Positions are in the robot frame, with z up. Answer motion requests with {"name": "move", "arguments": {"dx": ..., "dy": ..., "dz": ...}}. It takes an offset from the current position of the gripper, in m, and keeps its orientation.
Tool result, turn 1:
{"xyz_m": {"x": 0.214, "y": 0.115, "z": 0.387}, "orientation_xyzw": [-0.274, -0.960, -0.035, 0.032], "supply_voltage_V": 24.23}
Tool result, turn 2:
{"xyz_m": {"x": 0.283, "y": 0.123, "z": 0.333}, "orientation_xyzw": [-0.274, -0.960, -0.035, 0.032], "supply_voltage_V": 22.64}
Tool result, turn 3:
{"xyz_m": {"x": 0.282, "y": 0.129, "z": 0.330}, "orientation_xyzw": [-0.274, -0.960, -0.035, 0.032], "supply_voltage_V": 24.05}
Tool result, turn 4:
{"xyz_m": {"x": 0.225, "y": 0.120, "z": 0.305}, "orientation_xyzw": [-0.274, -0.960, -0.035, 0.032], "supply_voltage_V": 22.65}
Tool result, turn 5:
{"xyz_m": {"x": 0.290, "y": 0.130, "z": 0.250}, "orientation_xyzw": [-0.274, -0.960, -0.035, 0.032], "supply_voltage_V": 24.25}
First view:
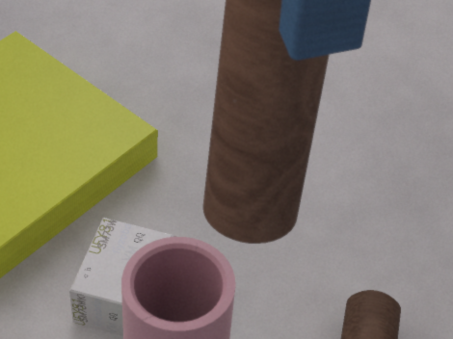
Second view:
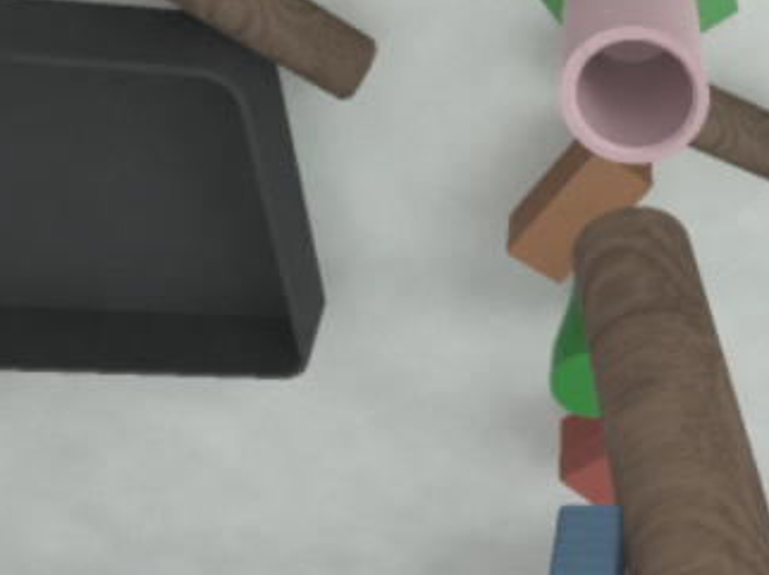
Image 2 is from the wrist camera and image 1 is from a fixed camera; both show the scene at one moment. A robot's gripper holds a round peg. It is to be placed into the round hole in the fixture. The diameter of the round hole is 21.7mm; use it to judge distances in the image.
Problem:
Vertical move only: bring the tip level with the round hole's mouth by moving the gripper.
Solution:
{"name": "move", "arguments": {"dx": 0.000, "dy": 0.000, "dz": -0.024}}
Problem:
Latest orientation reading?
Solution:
[-0.274, -0.960, -0.035, 0.032]
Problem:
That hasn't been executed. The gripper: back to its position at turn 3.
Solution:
{"name": "move", "arguments": {"dx": -0.008, "dy": -0.001, "dz": 0.080}}
